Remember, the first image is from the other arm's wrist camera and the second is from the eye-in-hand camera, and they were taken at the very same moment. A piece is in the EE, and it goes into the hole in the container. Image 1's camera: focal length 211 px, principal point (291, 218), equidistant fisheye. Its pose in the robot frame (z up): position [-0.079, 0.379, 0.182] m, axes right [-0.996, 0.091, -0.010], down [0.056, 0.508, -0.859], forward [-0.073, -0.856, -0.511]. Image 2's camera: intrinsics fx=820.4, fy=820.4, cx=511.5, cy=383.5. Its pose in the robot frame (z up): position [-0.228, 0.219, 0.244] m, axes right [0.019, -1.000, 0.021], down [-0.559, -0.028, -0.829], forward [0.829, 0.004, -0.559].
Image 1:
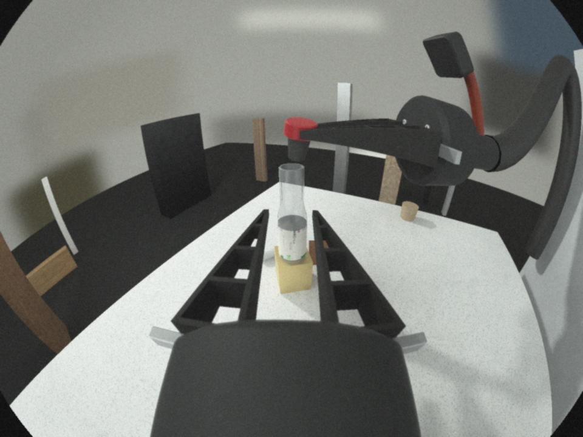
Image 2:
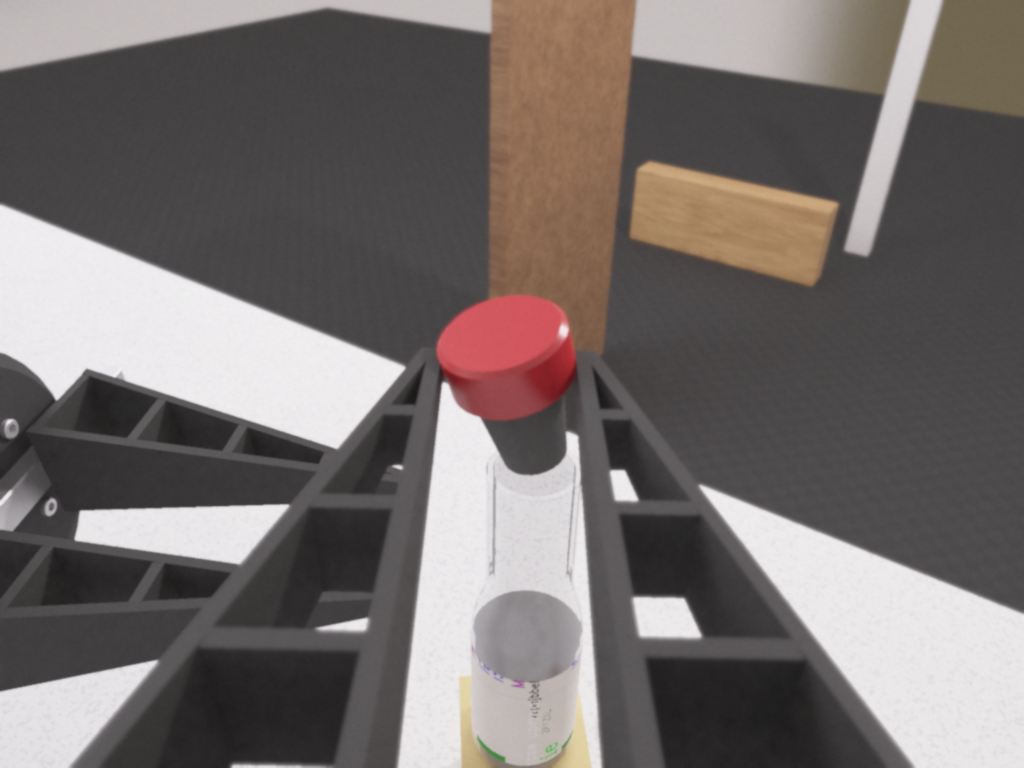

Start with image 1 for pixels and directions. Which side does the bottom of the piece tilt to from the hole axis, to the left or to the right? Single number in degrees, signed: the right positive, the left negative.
-7

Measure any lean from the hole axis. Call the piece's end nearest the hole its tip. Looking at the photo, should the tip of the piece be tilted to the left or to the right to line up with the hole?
To the right.

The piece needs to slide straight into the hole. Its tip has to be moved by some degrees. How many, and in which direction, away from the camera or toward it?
13 degrees, toward the camera.

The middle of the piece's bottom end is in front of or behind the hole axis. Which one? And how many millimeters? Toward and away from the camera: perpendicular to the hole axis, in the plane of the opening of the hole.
0 mm

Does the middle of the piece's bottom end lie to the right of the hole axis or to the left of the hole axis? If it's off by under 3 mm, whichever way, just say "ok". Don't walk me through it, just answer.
right

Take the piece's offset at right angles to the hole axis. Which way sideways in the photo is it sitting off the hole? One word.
right
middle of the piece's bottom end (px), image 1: (296, 157)
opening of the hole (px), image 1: (291, 166)
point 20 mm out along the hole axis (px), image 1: (291, 142)
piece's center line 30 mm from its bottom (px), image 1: (301, 122)
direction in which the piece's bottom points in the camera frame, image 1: [-0.11, 0.72, 0.69]
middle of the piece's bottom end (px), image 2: (534, 451)
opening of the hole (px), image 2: (534, 468)
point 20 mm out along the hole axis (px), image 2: (538, 390)
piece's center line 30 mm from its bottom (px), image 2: (501, 334)
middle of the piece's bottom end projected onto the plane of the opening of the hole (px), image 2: (533, 480)
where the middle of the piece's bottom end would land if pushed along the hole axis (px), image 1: (296, 166)
